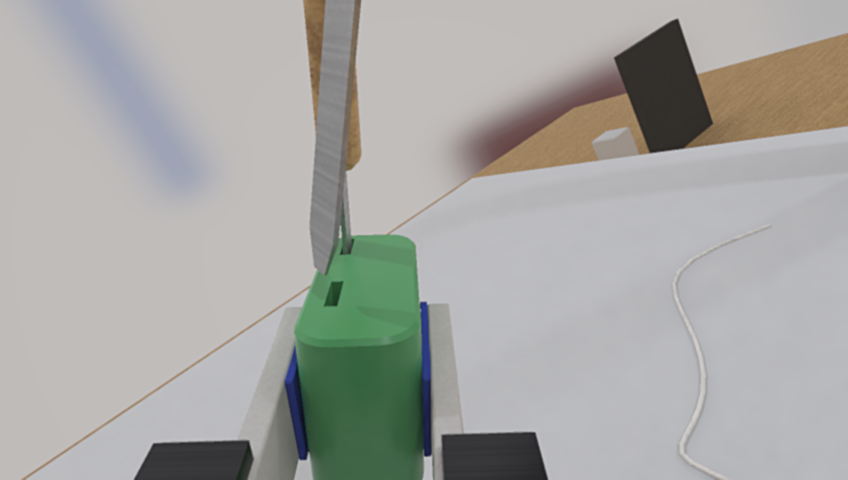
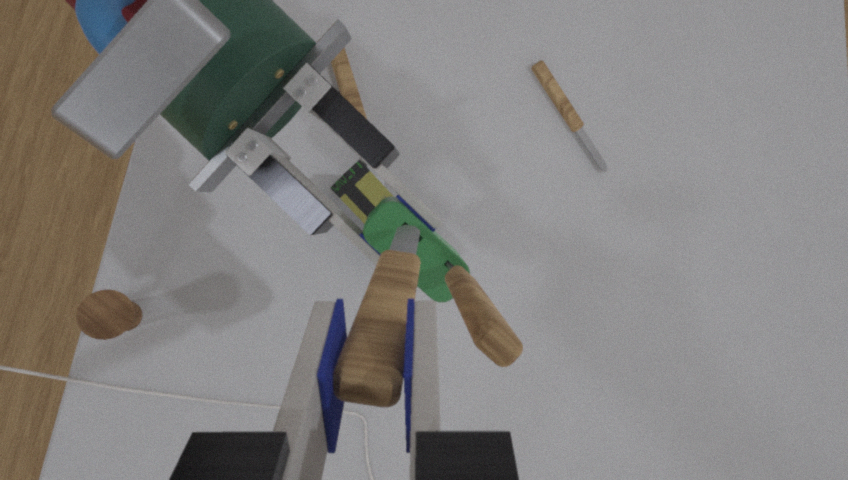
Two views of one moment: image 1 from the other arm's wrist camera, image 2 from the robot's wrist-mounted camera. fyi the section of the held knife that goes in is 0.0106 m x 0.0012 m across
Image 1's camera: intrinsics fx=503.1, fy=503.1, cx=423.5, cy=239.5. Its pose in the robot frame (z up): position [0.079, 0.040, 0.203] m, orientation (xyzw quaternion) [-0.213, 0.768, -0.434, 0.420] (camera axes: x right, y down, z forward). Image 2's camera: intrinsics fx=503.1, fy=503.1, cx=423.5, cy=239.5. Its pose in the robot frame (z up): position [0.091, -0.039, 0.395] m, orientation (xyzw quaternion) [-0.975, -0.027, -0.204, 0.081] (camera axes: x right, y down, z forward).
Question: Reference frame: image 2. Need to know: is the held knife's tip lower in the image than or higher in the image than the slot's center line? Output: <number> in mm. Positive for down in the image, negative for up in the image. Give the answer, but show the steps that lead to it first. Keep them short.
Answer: Tip at [409, 226], slot at [412, 232]
Gap along the axis ≈ 7.1 mm
Pushed straight in, it lands at [409, 224]
Its miss has a component of 7.8 px up in the image
Scale that way ≈ 2.04 px/mm
Offset = 7.8 / 2.04 = 3.8 mm
Answer: -3.8
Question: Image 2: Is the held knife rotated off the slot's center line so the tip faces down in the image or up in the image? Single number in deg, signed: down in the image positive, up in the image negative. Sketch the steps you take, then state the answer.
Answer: Tip at [409, 226]
50 mm back along its center line: [400, 258]
If it were straight, that would be at [414, 242]
The difference has a component of 16.6 px down in the image
At about 2.62 px/mm, that's 16.6 / 2.62 = 6.3 mm
Its back end leans asin(6.3 / 50) = 7° that way, so its tip points up in the image
Answer: -7
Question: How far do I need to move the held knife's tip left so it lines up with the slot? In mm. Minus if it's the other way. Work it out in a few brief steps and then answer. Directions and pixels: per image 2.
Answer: Tip at [409, 226], slot at [412, 232]
Gap along the axis ≈ 7.1 mm
Pushed straight in, it lands at [409, 224]
Its miss has a component of 3.0 px left
Scale that way ≈ 2.05 px/mm
Offset = 3.0 / 2.05 = 1.5 mm
Answer: -1.5
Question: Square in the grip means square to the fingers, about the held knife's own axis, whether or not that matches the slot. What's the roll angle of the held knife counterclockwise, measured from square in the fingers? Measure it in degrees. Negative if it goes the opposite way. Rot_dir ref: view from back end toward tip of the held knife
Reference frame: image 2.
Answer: -8
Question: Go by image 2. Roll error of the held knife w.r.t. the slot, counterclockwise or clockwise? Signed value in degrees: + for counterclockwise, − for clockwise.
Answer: 35
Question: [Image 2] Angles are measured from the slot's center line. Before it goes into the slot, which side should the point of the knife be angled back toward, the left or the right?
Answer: It should be angled back toward the left.
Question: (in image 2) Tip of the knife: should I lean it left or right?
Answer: Left.
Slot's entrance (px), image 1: [334, 293]
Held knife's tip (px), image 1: [320, 270]
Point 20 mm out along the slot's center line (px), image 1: [326, 205]
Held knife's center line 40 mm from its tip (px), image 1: [337, 69]
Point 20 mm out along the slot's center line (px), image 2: [414, 238]
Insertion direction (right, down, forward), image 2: [-0.07, -0.15, 0.99]
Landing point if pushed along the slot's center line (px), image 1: [323, 301]
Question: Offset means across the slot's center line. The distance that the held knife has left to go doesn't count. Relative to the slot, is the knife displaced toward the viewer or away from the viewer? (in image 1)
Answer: Toward the viewer
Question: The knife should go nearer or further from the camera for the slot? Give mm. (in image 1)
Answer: Further, 3.3 mm.
